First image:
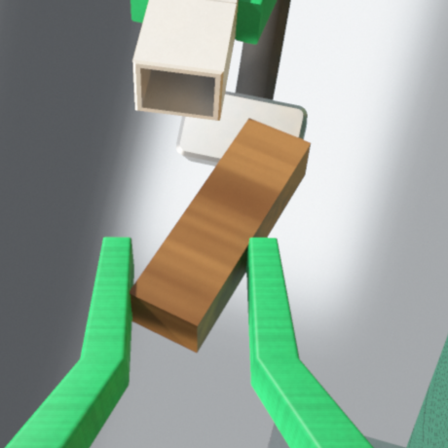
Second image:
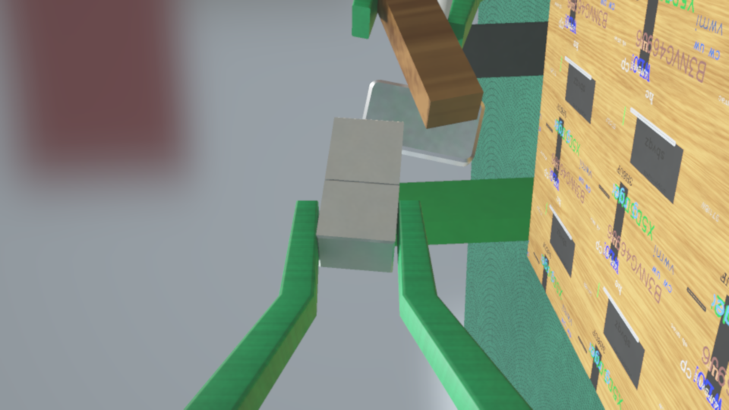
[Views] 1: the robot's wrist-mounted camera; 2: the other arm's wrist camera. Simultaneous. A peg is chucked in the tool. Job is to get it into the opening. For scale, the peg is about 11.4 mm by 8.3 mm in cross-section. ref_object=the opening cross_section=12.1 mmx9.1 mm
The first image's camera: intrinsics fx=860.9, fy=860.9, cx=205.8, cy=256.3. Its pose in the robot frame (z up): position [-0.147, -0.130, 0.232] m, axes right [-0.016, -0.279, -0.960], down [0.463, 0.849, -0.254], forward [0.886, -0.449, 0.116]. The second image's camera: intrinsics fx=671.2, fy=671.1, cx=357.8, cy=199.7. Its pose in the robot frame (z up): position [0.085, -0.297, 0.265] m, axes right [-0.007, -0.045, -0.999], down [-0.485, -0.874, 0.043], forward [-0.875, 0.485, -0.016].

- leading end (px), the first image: (277, 146)
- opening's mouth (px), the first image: (177, 93)
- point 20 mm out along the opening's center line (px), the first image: (156, 187)
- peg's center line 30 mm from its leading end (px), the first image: (192, 278)
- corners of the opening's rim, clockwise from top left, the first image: (140, 67), (215, 77), (213, 116), (141, 107)
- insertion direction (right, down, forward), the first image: [0.14, -0.82, 0.55]
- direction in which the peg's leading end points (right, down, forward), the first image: [0.47, -0.73, 0.50]
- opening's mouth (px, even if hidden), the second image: (368, 136)
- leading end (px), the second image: (454, 110)
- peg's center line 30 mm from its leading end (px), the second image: (411, 17)
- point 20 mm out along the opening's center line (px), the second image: (376, 70)
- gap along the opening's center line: 2.1 mm
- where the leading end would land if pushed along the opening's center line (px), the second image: (454, 118)
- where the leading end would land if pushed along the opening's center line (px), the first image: (278, 137)
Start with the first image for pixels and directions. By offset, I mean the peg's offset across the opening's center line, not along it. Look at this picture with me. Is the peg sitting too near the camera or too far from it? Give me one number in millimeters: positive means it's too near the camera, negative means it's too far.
-6.4 mm
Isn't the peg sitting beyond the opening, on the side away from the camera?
Yes
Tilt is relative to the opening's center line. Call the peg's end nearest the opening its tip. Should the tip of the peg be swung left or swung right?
It should be swung left.
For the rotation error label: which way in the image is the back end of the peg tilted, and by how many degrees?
Left, 20°
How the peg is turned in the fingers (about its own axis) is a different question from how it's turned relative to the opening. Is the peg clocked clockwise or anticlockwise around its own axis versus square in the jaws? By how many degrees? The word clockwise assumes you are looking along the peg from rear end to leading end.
0°
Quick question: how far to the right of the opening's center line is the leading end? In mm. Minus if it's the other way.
17.9
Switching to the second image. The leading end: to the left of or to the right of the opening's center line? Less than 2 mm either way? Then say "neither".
right
